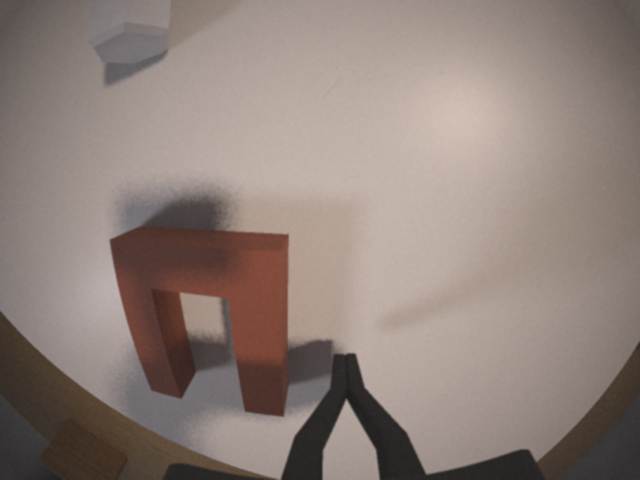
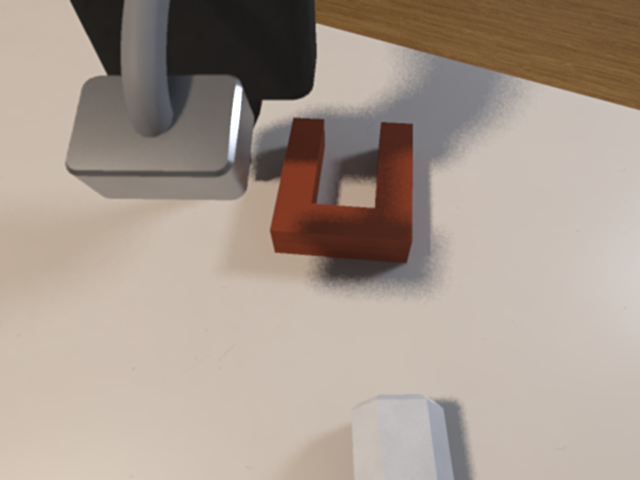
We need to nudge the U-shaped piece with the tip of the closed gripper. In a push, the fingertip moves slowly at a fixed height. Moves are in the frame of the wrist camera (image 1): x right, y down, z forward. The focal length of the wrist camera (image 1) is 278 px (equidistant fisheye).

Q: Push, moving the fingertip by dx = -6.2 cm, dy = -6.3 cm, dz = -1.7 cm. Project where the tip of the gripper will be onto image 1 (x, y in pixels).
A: (203, 232)

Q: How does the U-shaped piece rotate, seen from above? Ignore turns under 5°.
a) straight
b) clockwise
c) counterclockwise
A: c
